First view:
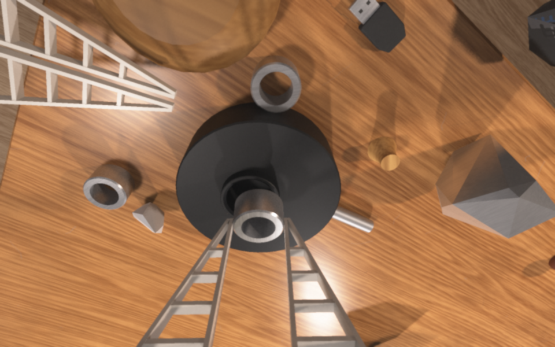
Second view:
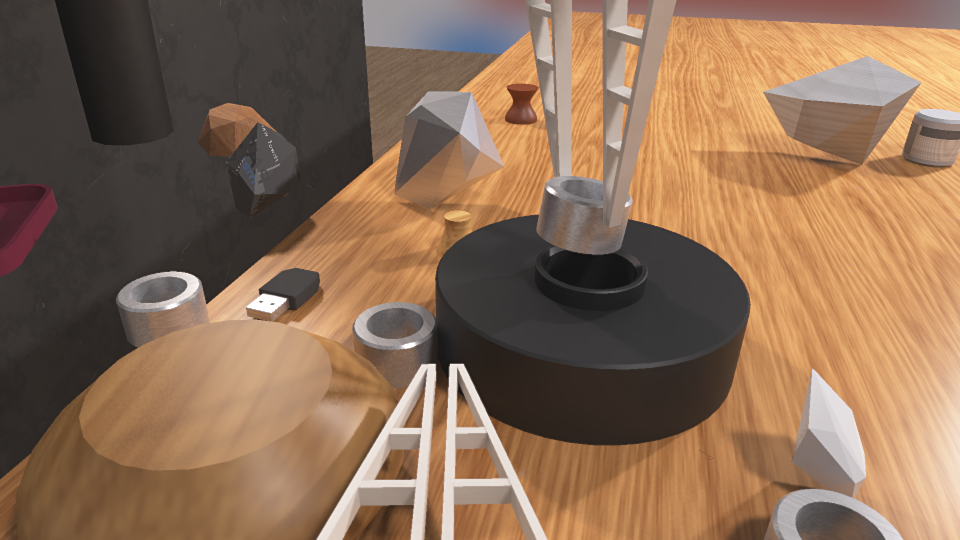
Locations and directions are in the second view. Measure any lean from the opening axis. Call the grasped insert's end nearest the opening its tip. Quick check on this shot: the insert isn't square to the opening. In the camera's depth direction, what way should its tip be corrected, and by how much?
Away from the camera, 4°
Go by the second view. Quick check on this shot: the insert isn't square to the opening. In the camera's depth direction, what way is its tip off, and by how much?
Toward the camera, 4°
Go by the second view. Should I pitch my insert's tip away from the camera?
Yes.
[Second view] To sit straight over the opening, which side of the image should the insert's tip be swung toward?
Right
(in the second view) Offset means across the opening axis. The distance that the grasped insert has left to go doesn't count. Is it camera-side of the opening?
No.
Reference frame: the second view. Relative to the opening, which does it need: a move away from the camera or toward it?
toward
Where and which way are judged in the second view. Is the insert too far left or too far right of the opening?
left
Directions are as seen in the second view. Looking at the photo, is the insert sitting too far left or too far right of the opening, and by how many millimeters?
Too far left, 5.3 mm
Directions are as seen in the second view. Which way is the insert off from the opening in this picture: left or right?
left
